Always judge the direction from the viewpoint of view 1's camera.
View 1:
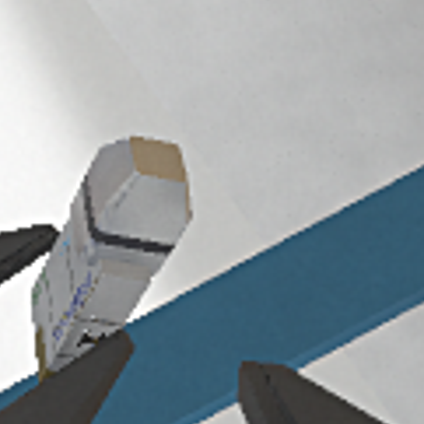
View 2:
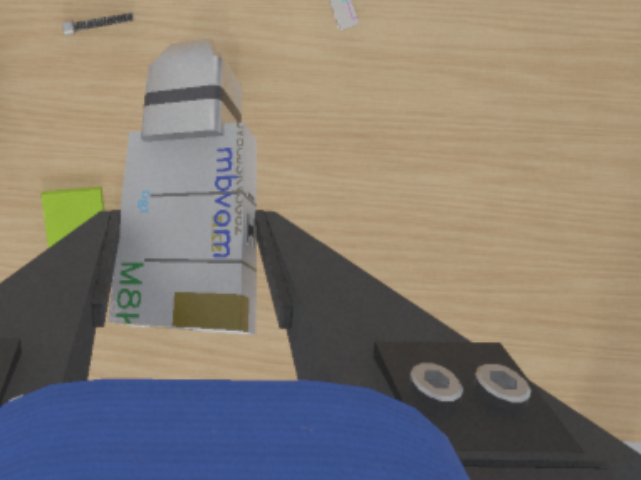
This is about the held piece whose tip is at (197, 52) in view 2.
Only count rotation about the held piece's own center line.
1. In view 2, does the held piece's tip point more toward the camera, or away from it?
away

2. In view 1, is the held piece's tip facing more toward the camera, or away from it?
toward

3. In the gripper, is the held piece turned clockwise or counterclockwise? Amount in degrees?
clockwise, 22°
